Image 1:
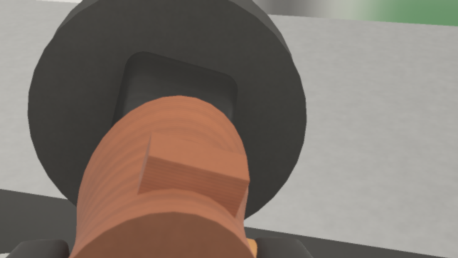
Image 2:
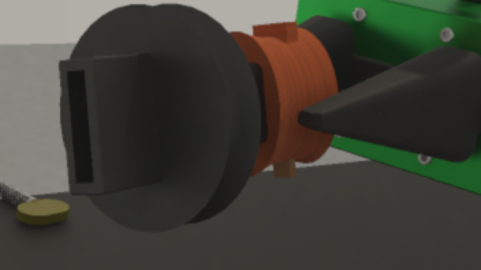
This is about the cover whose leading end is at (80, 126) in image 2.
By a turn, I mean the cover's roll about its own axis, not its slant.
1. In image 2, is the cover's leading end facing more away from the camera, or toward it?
Toward

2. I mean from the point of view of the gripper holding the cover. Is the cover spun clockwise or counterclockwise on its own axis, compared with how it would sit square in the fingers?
Clockwise
